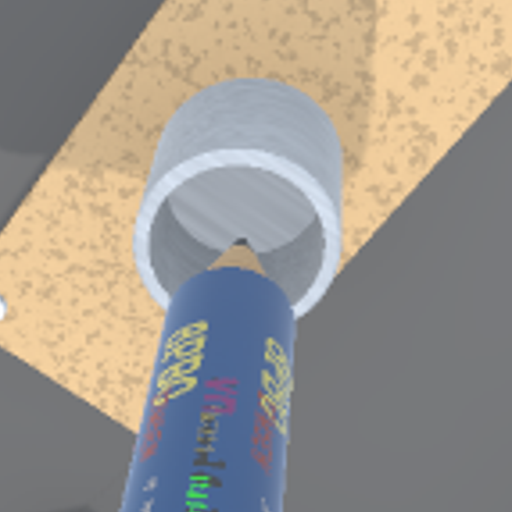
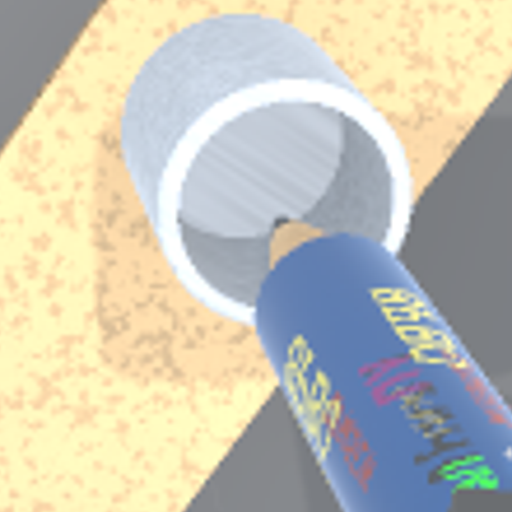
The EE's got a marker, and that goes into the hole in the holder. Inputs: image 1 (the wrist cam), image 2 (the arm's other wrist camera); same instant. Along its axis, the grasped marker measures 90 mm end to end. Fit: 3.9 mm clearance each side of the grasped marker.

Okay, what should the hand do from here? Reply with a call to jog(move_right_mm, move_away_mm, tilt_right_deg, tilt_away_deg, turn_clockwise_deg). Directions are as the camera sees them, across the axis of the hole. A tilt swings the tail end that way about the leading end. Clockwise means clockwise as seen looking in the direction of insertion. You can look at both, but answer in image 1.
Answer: jog(-0.7, 1.2, 0, 0, 0)
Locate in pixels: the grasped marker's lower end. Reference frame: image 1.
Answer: (241, 242)
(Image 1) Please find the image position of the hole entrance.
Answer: (235, 247)
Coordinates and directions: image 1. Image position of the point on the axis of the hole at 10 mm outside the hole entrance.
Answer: (230, 280)
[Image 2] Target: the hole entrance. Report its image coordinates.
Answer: (286, 208)
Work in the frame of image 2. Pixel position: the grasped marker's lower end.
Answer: (280, 222)
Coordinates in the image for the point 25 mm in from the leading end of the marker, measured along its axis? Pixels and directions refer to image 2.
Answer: (337, 315)
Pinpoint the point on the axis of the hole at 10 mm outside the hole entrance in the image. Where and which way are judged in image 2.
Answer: (308, 241)
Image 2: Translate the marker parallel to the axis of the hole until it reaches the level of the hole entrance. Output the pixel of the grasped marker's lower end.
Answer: (278, 219)
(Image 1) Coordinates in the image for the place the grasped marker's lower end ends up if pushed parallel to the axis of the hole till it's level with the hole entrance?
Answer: (242, 239)
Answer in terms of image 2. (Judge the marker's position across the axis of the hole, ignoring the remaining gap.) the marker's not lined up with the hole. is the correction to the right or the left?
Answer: to the right
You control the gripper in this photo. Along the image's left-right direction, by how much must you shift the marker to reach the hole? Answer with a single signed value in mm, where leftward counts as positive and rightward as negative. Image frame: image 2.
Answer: -0.9 mm
